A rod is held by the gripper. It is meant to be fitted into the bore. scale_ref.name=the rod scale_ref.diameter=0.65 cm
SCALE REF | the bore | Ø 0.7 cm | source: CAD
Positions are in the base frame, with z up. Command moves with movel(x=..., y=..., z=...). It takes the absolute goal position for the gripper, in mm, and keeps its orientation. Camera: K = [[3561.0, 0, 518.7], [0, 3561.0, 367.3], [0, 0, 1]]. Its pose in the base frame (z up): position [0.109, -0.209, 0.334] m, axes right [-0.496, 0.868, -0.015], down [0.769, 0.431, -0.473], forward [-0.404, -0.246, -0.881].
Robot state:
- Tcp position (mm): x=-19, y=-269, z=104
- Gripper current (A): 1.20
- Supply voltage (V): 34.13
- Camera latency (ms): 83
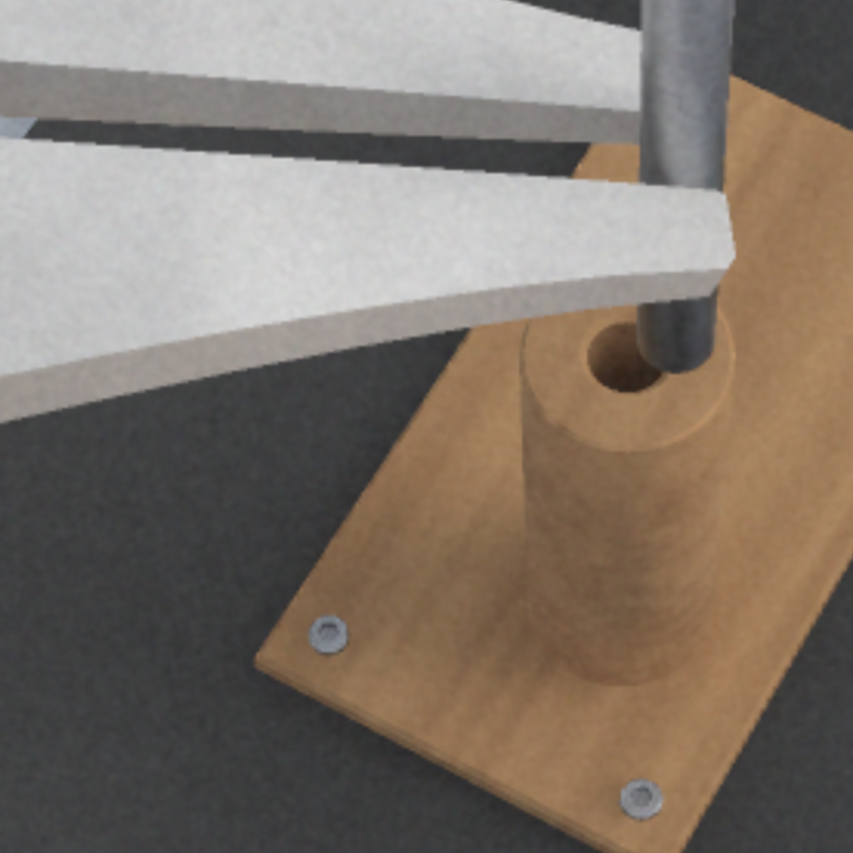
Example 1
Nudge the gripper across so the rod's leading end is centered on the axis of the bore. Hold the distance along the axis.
movel(x=-23, y=-276, z=104)
